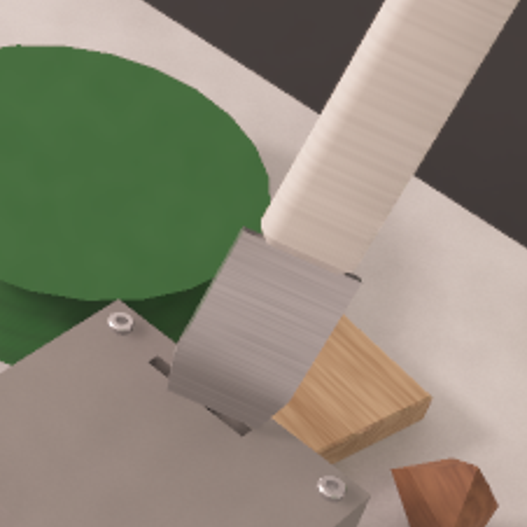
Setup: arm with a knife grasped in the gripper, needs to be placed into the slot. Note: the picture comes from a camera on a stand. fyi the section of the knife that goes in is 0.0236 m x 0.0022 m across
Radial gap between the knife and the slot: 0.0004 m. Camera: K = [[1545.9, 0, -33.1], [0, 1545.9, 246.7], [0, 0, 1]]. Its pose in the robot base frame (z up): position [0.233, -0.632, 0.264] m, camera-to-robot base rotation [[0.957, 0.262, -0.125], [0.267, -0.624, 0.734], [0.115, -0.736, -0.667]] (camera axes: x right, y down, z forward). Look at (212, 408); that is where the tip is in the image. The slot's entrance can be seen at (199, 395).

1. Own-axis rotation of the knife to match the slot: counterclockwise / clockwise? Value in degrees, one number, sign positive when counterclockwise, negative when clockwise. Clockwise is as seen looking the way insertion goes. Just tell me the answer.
-35.9
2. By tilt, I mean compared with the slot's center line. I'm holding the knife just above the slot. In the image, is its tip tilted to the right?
No
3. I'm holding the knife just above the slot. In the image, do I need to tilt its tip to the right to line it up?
Yes
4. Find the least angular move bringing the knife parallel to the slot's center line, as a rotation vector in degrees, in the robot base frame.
[17, -12, 0]
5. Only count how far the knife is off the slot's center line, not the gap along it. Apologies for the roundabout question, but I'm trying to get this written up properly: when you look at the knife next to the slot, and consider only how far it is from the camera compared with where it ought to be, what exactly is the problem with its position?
It's too close to the camera
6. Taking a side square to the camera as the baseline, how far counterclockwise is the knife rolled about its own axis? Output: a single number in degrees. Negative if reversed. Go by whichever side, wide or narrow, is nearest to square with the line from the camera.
16.2
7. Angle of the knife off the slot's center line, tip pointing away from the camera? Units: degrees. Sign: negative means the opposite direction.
-18.2
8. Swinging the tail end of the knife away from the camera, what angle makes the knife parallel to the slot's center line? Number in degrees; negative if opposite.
-18.2
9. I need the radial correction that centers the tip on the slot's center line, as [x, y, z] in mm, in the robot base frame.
[-2.8, 5.5, 0.0]
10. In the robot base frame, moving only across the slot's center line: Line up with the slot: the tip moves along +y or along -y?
+y
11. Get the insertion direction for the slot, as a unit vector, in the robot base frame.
[0.00, 0.00, -1.00]
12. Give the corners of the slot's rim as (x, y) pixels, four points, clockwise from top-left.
(147, 362), (157, 355), (252, 429), (242, 437)
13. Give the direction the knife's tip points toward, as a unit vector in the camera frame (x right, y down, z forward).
[-0.38, 0.82, 0.43]
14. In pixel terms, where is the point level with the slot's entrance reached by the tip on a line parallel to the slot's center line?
(208, 419)
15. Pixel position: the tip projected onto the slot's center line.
(202, 384)
